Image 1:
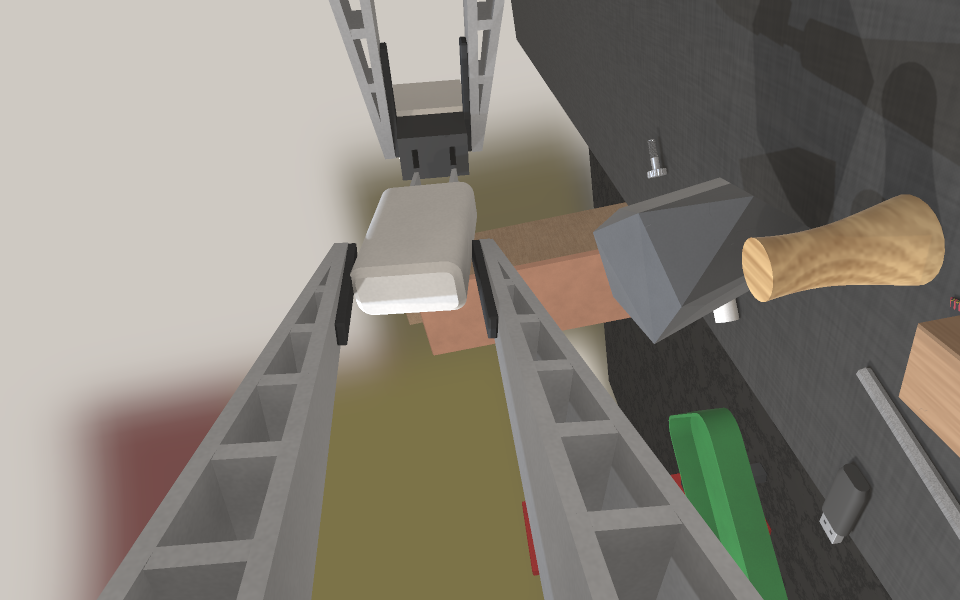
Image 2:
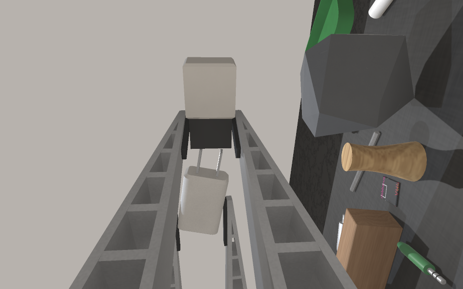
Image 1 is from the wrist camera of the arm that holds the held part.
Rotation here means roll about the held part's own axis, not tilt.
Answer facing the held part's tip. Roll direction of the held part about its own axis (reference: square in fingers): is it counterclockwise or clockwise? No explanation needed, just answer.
Clockwise
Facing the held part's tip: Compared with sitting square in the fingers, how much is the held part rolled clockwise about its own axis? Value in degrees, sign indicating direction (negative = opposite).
10
